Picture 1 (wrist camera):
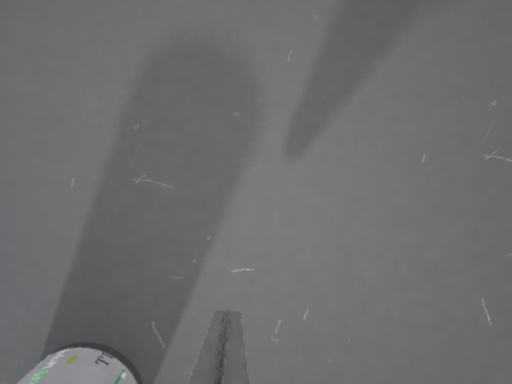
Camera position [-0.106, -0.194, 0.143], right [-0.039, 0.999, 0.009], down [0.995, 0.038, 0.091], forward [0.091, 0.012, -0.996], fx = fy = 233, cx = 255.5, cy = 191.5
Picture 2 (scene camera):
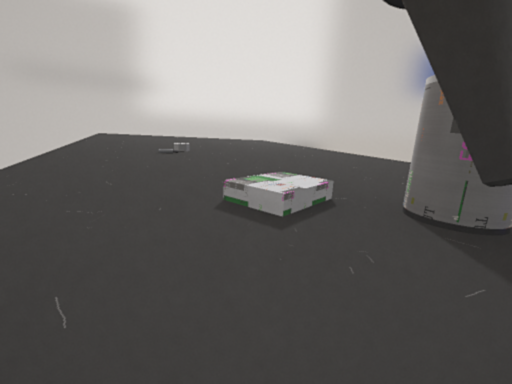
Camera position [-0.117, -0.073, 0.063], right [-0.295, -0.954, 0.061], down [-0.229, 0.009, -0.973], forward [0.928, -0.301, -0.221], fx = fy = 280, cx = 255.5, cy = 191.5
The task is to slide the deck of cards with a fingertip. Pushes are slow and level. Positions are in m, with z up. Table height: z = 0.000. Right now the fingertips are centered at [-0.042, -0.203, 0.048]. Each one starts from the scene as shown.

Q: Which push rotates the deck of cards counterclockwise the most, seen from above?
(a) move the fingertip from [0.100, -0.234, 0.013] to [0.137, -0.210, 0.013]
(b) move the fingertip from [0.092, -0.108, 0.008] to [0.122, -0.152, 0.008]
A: (a)

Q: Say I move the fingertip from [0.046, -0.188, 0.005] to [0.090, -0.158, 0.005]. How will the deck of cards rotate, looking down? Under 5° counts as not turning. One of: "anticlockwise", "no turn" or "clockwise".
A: clockwise

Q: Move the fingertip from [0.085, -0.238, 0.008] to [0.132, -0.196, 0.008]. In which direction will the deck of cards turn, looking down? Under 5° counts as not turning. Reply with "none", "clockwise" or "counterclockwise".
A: counterclockwise

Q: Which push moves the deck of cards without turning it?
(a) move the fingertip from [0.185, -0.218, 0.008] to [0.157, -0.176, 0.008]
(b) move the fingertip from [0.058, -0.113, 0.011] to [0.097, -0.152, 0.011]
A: (b)
